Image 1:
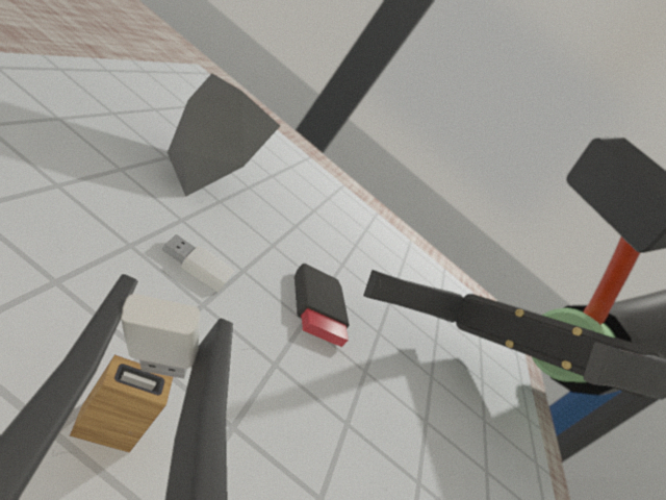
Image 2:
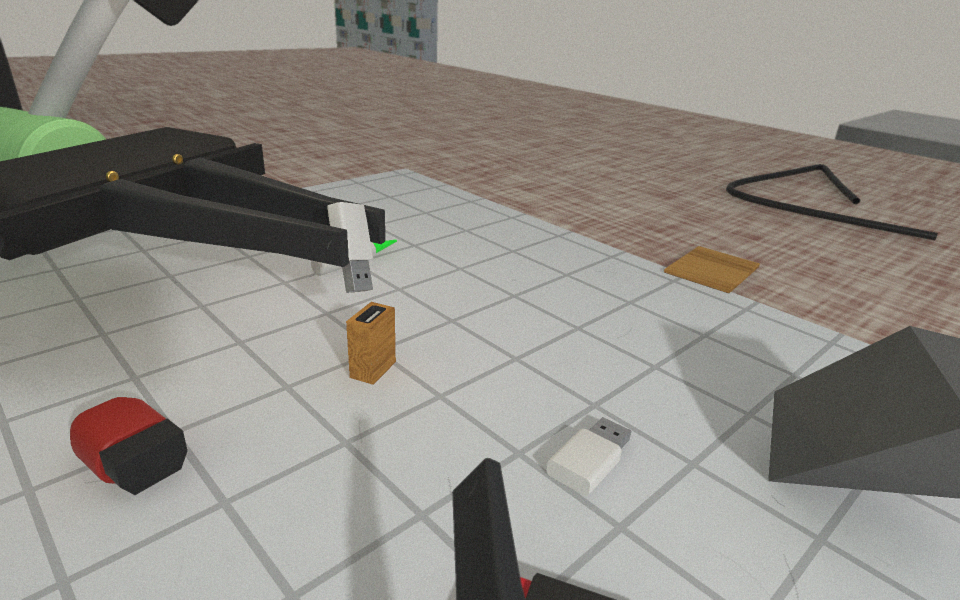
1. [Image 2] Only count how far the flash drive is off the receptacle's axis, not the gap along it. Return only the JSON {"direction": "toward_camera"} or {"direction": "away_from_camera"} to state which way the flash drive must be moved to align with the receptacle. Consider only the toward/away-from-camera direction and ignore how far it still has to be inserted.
{"direction": "away_from_camera"}

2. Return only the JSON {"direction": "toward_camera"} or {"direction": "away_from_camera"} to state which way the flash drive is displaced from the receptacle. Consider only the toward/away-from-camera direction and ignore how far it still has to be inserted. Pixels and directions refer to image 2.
{"direction": "toward_camera"}

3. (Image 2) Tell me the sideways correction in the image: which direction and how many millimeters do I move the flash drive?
Right, 3.9 mm

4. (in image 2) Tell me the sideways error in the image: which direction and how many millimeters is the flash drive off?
Left, 3.9 mm

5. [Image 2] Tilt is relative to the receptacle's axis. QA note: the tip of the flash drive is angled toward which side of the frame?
Right

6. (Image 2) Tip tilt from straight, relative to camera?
29° toward the camera.
